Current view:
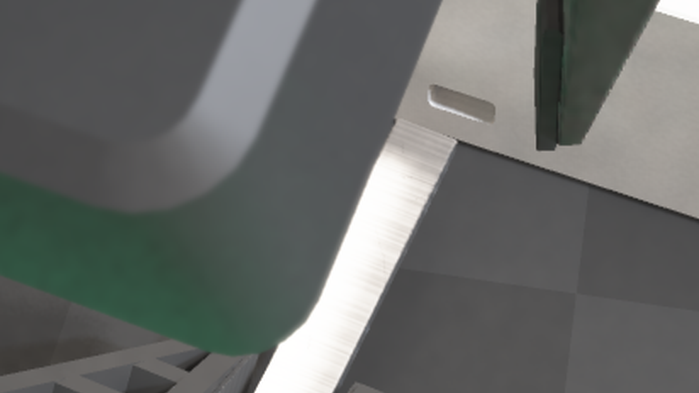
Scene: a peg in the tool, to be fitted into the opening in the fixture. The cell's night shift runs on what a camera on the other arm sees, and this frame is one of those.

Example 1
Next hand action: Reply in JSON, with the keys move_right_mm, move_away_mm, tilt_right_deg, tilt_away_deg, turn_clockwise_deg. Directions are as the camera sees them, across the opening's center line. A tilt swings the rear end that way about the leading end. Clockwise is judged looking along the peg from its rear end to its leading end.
{"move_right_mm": 2.3, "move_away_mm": 2.0, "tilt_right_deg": 0, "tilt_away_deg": 0, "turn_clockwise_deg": -4}
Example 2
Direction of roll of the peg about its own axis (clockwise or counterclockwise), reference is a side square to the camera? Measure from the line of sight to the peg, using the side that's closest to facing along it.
Counterclockwise
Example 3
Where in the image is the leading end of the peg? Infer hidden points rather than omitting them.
x=426, y=136
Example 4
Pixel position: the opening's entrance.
x=461, y=104
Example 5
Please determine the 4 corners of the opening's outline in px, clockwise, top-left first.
x=429, y=82, x=496, y=104, x=493, y=126, x=428, y=104
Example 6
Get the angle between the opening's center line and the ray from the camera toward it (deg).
52.8
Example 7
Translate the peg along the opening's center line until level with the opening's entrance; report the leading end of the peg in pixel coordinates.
x=450, y=88
